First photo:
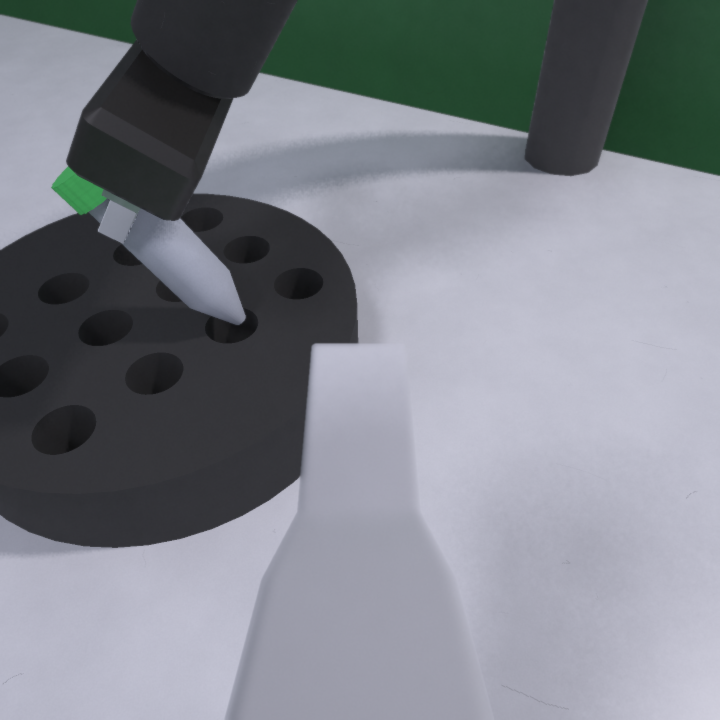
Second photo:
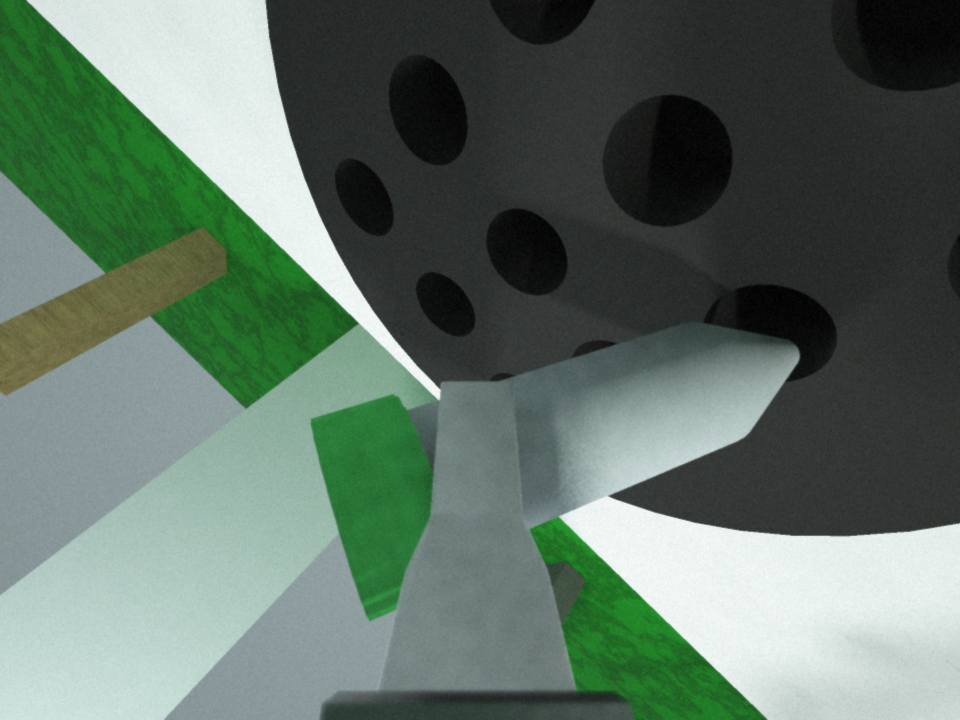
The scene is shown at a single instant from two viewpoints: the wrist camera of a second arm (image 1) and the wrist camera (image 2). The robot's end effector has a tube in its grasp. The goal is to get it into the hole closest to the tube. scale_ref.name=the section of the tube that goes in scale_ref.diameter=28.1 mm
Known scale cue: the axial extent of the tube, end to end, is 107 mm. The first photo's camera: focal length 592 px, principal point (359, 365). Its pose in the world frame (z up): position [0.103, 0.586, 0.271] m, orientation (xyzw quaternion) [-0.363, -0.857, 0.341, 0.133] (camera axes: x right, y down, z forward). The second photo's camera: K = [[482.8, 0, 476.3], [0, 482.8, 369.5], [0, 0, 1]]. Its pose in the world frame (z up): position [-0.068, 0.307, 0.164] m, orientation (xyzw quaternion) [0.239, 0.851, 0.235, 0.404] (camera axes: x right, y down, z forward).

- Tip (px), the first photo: (240, 320)
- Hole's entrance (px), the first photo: (231, 324)
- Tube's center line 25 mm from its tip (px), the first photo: (209, 288)
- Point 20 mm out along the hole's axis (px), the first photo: (224, 296)
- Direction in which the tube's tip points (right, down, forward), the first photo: [0.53, 0.61, 0.59]
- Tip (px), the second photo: (785, 353)
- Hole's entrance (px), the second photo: (764, 336)
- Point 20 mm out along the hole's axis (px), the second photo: (743, 385)
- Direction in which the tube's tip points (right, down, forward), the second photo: [0.91, -0.27, 0.30]
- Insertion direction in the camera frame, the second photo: [0.58, -0.59, 0.56]
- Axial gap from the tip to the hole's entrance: 0.4 cm
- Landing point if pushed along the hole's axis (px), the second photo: (788, 344)
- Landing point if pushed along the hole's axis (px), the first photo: (241, 324)

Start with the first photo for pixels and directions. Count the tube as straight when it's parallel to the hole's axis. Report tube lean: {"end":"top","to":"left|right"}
{"end":"top","to":"left"}

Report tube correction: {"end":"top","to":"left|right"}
{"end":"top","to":"right"}

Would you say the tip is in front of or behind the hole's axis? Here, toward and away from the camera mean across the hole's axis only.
In front

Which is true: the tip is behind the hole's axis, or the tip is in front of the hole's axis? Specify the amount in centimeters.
0.2 cm in front

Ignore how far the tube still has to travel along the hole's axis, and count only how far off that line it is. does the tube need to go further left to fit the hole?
yes

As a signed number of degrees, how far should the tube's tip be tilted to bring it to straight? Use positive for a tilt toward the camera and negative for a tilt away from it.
-12°

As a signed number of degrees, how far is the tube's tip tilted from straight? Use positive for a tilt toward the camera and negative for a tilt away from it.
+12°
